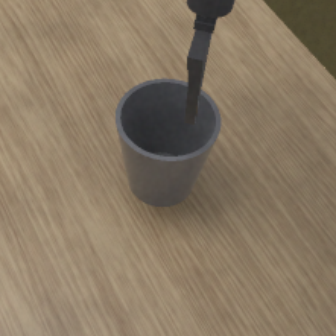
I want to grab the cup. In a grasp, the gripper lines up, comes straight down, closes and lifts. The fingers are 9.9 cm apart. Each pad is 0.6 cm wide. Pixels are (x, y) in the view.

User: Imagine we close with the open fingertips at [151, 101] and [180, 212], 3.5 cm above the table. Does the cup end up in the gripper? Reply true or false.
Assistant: true
